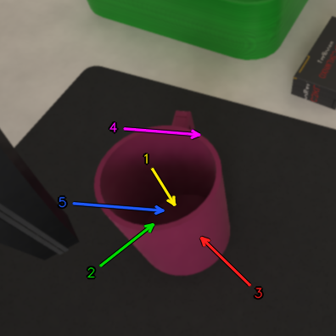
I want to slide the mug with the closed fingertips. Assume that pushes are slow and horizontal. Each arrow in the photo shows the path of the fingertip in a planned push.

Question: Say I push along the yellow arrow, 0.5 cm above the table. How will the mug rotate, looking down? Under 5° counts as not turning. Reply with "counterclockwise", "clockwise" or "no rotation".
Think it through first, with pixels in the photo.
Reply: The push goes from [152, 169] to [174, 204].
In the photo, it goes mostly down.
The center of mass is at [178, 204]. Projected to the push's height, it's at [186, 223].
The push's line passes through the center of mass.
Pushing down, through the center of mass, slides it with almost no turn.
Answer: no rotation
